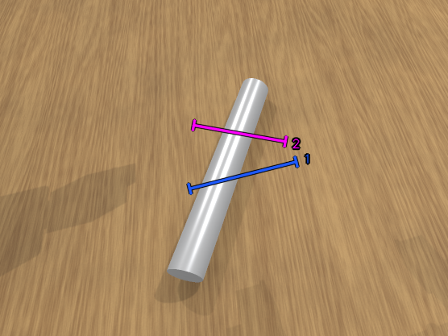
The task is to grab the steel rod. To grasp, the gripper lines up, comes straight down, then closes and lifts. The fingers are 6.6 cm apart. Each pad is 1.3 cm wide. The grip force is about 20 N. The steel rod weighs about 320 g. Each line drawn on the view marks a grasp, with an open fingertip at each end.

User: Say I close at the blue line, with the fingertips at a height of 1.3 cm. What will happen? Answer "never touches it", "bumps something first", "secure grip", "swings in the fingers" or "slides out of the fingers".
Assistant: slides out of the fingers
